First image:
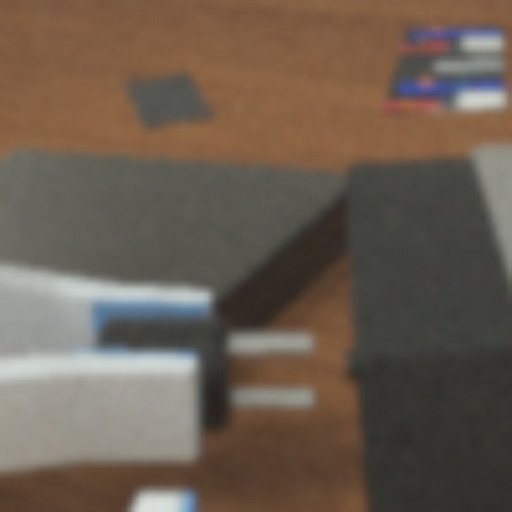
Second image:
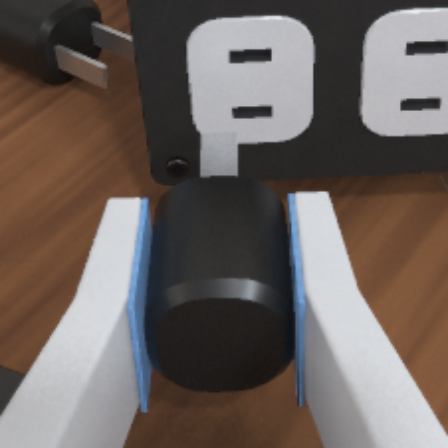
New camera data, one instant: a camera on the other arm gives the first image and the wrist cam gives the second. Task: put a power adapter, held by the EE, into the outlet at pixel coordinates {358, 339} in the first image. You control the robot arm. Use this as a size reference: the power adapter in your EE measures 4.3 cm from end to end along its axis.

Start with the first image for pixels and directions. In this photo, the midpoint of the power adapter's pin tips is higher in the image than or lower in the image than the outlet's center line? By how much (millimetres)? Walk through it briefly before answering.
Tip at x=312, y=372, outlet at x=358, y=339
Gap along the axis ≈ 10.0 mm
Pushed straight in, it lands at x=361, y=368
Its miss has a component of 29.7 px toward the bottom of the picture
Scale that way ≈ 5.03 px/mm
Offset = 29.7 / 5.03 = 5.9 mm
So: lower, 5.9 mm
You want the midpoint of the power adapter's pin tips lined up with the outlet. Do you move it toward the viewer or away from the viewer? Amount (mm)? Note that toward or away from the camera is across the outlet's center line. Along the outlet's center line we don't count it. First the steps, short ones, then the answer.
The first image: tip at x=312, y=372, outlet at x=358, y=339
The second image: tip at x=220, y=163, outlet at x=251, y=84
Let g be the gap along the axis, d the offset away from the first image's camera, and s the offset downward in the first image
s ≈ 5.9 mm
In the first image it looks 9.8 mm out along the axis: 1.0 g - 0.01 d = 9.8
In the second image it looks -6.3 mm across the axis (right is positive): -0.89 d + 0.46 s = -6.3
Solving: g = 9.9 mm, d = 10.1 mm
So: toward, 10.1 mm
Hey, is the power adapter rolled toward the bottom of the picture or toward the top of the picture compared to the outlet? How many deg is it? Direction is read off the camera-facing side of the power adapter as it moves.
down, 1°
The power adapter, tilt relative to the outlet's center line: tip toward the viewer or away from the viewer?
away
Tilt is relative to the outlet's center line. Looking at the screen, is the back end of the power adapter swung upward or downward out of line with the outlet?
upward
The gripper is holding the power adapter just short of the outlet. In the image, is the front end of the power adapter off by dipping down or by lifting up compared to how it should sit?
down
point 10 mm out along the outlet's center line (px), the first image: x=307, y=342
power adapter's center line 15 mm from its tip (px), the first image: x=239, y=373
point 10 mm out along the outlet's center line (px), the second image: x=253, y=118
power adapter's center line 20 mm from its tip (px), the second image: x=220, y=237
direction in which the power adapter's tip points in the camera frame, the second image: [-0.03, -0.58, 0.81]
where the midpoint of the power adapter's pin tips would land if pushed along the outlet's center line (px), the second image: x=220, y=128
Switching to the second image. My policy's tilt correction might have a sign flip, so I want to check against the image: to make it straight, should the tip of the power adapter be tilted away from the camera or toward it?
The tip should be tilted toward the camera.
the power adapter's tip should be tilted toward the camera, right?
yes
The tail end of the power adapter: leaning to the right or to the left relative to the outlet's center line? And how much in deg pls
0°
